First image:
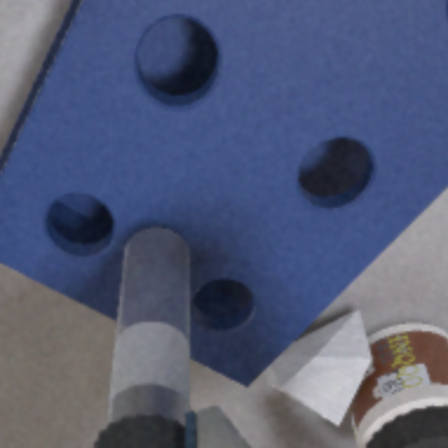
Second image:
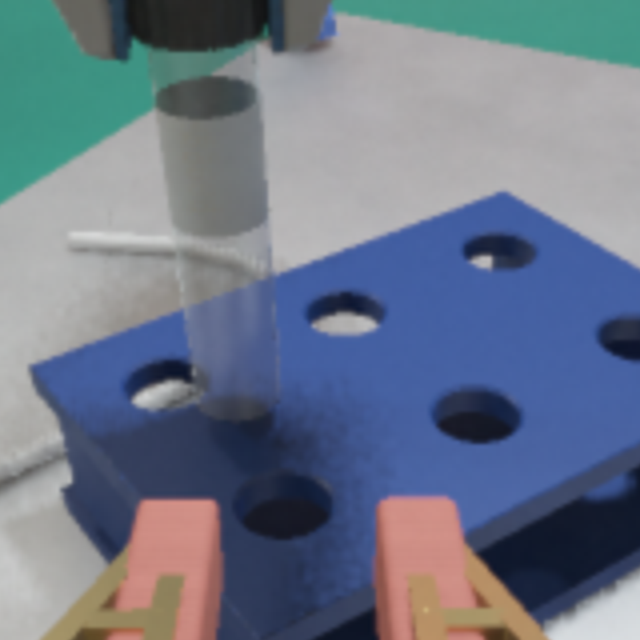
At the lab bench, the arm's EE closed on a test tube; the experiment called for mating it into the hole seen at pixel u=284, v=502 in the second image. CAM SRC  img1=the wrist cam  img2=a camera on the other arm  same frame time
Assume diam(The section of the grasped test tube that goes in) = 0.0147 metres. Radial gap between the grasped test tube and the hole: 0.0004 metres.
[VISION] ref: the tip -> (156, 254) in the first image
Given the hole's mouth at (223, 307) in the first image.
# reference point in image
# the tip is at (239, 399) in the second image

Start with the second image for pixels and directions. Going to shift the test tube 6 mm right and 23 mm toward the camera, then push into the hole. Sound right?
Yes. It's already straight, so go ahead.
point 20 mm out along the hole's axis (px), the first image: (227, 359)
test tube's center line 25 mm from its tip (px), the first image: (153, 322)
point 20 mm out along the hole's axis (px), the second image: (278, 402)
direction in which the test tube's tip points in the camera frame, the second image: [0.03, 0.70, 0.71]
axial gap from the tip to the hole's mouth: 4 mm
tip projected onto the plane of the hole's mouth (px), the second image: (240, 417)
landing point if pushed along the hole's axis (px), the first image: (157, 245)
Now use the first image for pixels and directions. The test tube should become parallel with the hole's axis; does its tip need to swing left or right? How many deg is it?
left, 1 deg
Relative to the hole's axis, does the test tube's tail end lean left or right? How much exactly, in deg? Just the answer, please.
left, 1 deg
